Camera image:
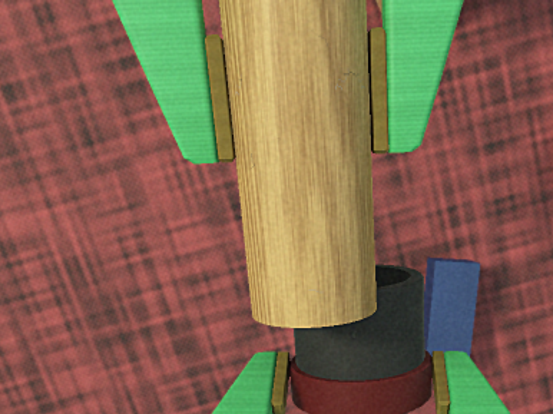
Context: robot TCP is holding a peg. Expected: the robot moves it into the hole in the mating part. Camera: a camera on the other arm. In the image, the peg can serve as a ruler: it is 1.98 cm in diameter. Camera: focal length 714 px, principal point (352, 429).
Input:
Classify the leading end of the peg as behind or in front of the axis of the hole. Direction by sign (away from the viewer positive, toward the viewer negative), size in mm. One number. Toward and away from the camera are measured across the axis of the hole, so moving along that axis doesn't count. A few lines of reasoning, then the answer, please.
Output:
Leading end at (314, 310), hole at (356, 277)
Gap along the axis ≈ 0.1 mm
Pushed straight in, it lands at (314, 311)
Its miss has a component of 31.6 px toward the viewer
Scale that way ≈ 1.29 px/mm
Offset = 31.6 / 1.29 = 24.5 mm
Final answer: -24.5
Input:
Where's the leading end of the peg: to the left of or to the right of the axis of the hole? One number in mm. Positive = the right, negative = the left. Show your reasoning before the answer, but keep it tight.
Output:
Leading end at (314, 310), hole at (356, 277)
Gap along the axis ≈ 0.1 mm
Pushed straight in, it lands at (314, 311)
Its miss has a component of 43.4 px to the left
Scale that way ≈ 5.7 px/mm
Offset = 43.4 / 5.7 = 7.6 mm
Final answer: -7.6
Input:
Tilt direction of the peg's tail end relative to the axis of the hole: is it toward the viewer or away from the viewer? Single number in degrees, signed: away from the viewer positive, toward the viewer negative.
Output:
0
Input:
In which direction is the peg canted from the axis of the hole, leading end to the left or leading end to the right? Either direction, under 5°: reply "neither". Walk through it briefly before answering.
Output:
Leading end at (314, 310)
30 mm back along its center line: (300, 104)
If it were straight, that would be at (300, 104)
The difference has a component of 0.0 px to the left
At about 7.01 px/mm, that's 0.0 / 7.01 = 0.0 mm
Its tail end leans asin(0.0 / 30) = 0° that way
Final answer: neither
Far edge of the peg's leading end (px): (315, 296)
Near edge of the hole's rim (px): (358, 289)
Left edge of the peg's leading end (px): (252, 314)
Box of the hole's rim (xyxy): [303, 266, 410, 289]
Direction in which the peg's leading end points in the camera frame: [0.05, 0.91, 0.40]
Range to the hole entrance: 13.9 cm
